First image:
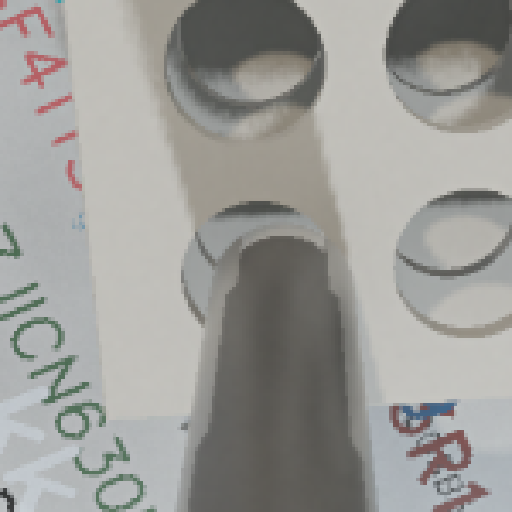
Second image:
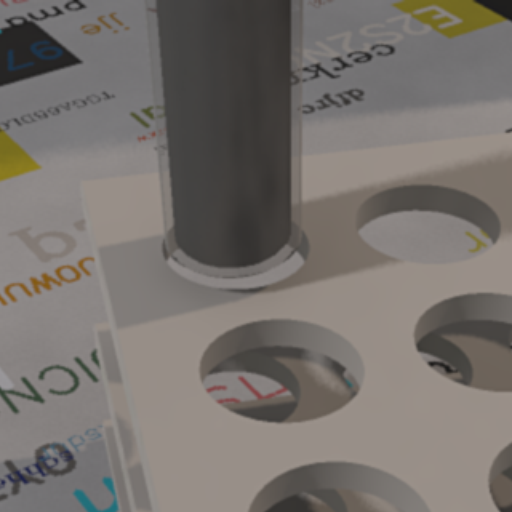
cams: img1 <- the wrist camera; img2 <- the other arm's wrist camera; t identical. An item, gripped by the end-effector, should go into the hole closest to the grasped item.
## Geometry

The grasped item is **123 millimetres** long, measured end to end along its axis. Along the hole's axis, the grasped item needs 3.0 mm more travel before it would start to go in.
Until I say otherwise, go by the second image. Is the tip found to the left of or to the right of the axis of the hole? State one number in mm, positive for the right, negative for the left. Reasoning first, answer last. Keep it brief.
Tip at [233, 242], hole at [235, 246]
Gap along the axis ≈ 3.0 mm
Pushed straight in, it lands at [233, 258]
Its miss has a component of 2.6 px to the left
Scale that way ≈ 6.19 px/mm
Offset = 2.6 / 6.19 = 0.4 mm
So: -0.4
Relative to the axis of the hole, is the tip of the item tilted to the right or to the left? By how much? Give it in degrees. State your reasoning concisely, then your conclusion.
Tip at [233, 242]
30 mm back along its center line: [225, 56]
If it were straight, that would be at [234, 56]
The difference has a component of 8.6 px to the left
At about 7.12 px/mm, that's 8.6 / 7.12 = 1.2 mm
Its back end leans asin(1.2 / 30) = 2° that way, so its tip points to the right
So: 2 degrees right
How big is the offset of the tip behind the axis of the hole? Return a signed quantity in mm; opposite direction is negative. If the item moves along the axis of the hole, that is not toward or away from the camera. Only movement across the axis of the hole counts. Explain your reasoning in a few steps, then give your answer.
The second image: tip at [233, 242], hole at [235, 246]
The first image: tip at [282, 289], hole at [259, 276]
Let g be the gap along the axis, d the offset away from the second image's camera, and s the offset to the right in the second image
s ≈ -0.4 mm
In the second image it looks 0.5 mm out along the axis: 0.84 g + 0.54 d = 0.5
In the first image it looks 3.6 mm across the axis (right is positive): -1.0 d + 0.09 s = 3.6
Solving: g = 2.9 mm, d = -3.6 mm
So: -3.6
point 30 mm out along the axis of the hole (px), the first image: [255, 346]
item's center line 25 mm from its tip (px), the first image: [281, 355]
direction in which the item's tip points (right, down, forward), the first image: [0.01, -0.31, 0.95]
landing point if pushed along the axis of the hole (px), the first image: [282, 282]
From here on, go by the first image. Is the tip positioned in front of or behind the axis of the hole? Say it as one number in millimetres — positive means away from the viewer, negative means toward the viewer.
0.8
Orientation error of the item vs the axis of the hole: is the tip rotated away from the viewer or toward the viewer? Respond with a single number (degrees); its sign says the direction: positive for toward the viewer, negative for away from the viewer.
2
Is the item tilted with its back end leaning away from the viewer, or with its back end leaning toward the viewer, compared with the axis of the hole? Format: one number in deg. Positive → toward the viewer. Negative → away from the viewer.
-2
